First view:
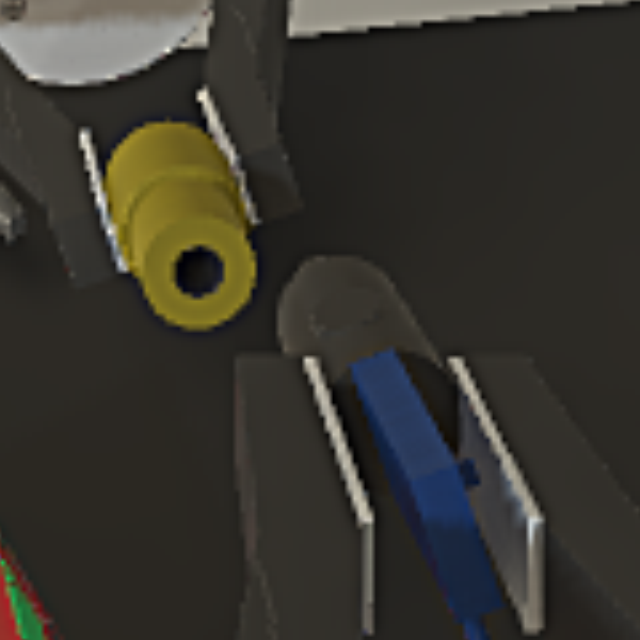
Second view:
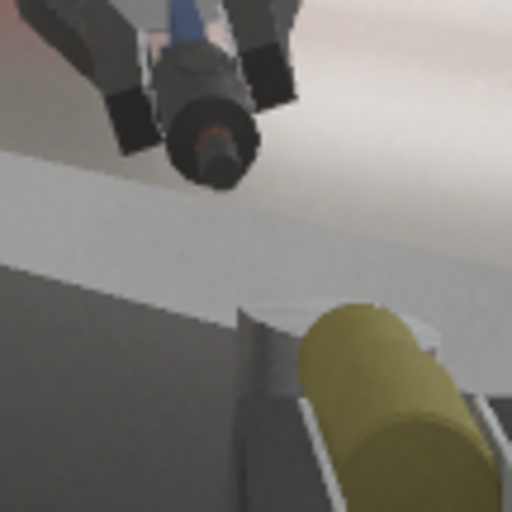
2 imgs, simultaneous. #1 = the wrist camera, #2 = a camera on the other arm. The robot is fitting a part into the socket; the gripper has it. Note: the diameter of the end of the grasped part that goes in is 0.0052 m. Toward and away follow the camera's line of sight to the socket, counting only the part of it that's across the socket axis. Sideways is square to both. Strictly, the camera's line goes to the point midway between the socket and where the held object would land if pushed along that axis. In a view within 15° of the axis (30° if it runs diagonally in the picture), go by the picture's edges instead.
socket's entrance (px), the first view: (198, 272)
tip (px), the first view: (319, 280)
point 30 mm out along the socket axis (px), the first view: (250, 420)
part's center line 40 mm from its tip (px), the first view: (434, 501)
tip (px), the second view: (222, 173)
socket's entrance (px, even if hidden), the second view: (358, 364)
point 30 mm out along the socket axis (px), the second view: (306, 238)
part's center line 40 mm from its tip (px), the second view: (185, 48)
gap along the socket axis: 27.2 mm
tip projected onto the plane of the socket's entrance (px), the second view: (255, 276)
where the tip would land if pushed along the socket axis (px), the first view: (263, 164)

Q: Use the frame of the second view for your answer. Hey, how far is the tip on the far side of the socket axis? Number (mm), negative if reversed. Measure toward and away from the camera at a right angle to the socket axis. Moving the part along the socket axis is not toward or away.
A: -13.1

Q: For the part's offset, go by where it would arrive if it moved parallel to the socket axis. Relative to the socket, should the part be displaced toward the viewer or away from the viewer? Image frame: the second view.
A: Away from the viewer

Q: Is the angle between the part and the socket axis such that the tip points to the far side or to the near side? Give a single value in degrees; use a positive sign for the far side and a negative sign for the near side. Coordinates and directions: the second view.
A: 3.7

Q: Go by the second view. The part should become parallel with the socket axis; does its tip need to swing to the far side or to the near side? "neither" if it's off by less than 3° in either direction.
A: near side

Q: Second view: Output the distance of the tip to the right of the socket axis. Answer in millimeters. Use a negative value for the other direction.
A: -7.3

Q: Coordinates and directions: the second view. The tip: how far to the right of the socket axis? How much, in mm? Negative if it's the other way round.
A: -7.3

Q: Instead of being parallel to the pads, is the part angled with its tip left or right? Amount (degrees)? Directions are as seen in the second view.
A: right, 1.7°
